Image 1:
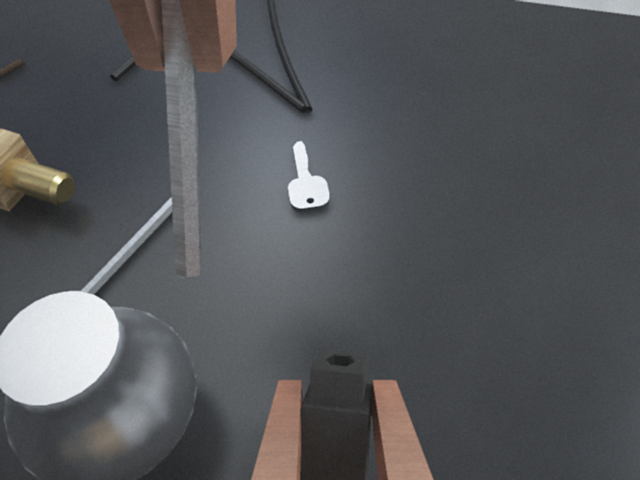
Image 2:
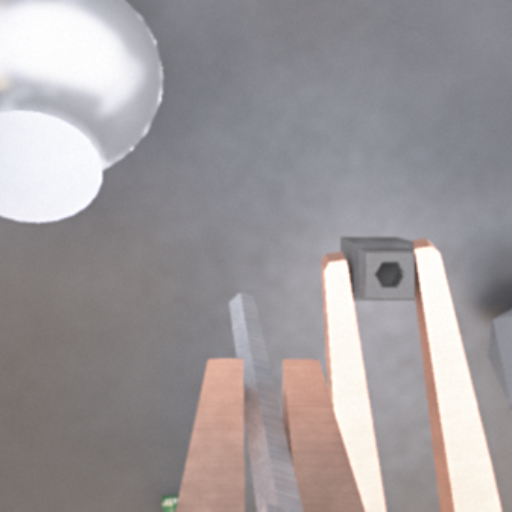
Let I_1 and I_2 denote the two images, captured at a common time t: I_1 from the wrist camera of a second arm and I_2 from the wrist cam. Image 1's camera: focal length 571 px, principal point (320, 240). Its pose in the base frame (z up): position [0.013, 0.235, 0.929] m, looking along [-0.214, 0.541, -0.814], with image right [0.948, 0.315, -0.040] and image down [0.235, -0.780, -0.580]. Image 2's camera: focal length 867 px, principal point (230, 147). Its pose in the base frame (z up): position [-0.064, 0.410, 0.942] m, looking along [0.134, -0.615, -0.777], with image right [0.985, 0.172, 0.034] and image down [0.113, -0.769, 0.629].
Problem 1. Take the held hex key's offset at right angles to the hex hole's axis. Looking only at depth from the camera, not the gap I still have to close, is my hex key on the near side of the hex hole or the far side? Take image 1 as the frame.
It's on the far side.
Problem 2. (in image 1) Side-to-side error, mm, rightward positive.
-31.4 mm
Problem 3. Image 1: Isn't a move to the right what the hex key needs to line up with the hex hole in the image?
Yes
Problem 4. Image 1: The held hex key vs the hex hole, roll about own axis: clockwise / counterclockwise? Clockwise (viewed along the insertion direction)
clockwise
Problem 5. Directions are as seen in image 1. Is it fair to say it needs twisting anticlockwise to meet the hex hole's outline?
Yes
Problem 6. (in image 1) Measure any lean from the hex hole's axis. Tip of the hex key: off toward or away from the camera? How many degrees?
Away, 11°
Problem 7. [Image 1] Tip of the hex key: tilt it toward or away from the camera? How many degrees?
Toward, 11°
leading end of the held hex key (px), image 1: (188, 273)
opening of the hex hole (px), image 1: (340, 359)
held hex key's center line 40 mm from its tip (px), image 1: (180, 69)
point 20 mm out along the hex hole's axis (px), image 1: (344, 267)
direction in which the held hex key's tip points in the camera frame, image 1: [-0.06, 0.91, 0.40]
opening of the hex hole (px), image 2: (389, 274)
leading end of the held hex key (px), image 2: (243, 305)
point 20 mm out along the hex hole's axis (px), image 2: (408, 284)
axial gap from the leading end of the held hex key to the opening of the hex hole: 17.5 mm
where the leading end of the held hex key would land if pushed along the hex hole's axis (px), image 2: (242, 295)
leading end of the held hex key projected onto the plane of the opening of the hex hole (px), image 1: (190, 353)
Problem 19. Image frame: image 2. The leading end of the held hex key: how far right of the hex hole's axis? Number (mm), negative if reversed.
-31.3
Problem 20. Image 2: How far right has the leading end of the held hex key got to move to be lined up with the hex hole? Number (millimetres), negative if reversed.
31.3
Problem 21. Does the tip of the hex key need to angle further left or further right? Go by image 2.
Further right
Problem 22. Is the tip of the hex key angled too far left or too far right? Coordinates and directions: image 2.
Too far left
